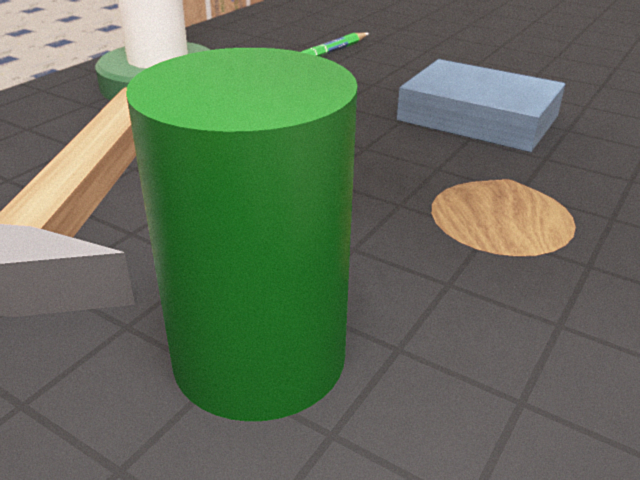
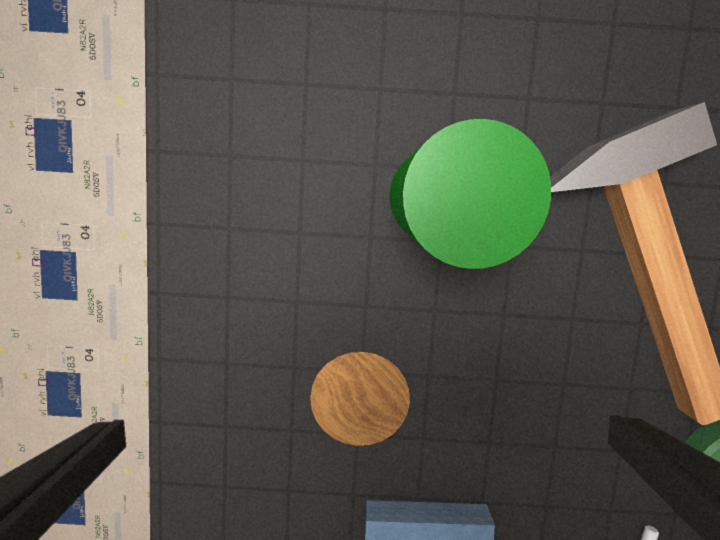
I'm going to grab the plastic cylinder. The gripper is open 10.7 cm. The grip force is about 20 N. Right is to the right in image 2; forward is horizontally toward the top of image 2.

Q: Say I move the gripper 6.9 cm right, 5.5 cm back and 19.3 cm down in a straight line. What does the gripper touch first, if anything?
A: Nothing
